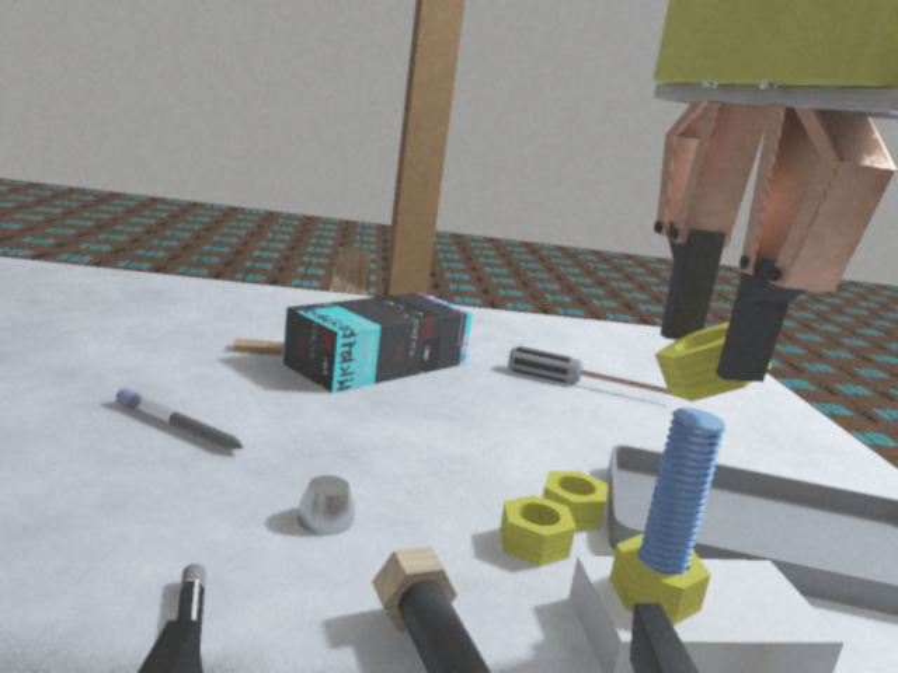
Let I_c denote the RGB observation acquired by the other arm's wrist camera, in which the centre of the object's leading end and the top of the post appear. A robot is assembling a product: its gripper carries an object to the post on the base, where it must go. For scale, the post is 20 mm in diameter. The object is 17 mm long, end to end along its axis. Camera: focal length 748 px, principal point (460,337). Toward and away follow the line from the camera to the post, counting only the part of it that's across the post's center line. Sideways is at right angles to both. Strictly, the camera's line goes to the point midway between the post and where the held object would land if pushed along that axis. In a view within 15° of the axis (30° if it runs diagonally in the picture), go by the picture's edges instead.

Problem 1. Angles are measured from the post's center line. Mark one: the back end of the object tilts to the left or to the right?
left
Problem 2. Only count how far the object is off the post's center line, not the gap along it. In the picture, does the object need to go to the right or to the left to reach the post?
It needs to go to the left.
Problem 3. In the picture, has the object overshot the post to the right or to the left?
It has overshot to the right.
